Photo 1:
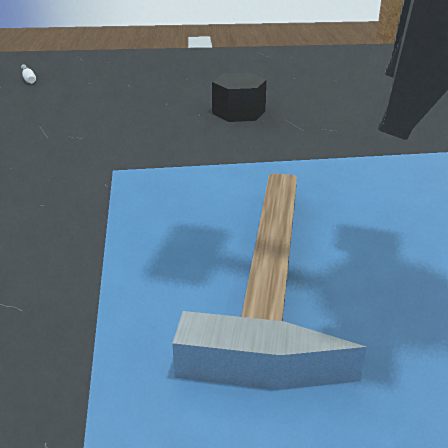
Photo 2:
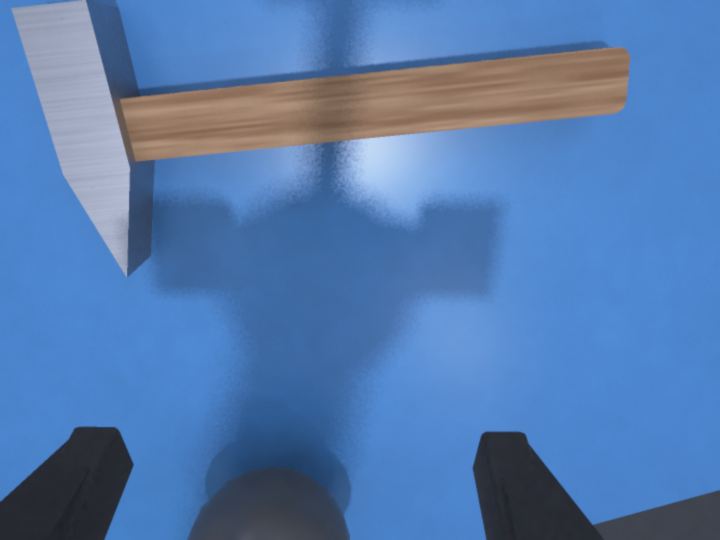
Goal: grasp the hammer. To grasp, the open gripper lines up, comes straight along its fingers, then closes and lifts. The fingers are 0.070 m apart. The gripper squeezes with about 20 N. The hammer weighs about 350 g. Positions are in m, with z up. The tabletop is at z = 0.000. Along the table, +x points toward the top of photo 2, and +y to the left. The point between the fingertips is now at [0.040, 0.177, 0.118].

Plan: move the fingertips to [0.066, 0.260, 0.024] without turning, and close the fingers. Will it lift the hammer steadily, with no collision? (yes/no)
no

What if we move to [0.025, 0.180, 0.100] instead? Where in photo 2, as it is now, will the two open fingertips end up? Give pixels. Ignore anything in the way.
[156, 443] and [443, 446]

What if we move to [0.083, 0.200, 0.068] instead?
[93, 180] and [364, 184]

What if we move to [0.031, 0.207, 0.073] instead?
[93, 364] and [337, 367]

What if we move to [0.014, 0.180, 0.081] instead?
[187, 431] and [432, 434]
